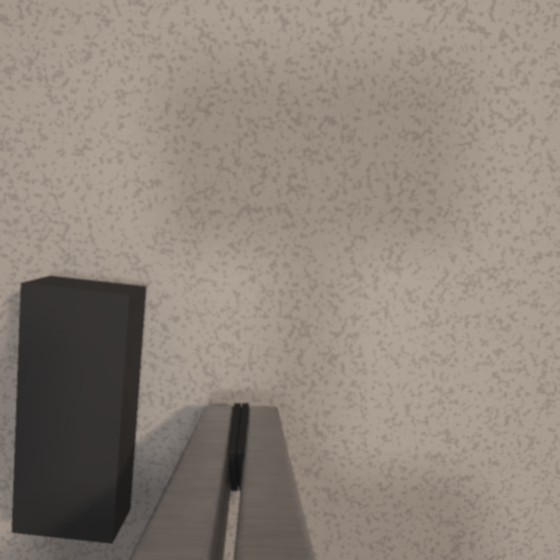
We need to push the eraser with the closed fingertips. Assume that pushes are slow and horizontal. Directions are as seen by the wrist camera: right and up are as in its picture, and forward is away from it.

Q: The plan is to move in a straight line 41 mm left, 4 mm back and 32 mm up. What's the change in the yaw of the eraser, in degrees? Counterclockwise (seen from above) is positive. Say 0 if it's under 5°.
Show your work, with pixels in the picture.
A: The push goes from (242, 422) to (65, 286).
In the picture, it goes mostly left.
The center of mass is at (80, 406).
The push's line passes above the center of mass.
Pushing left, above the center of mass, turns it counterclockwise.
Answer: 38
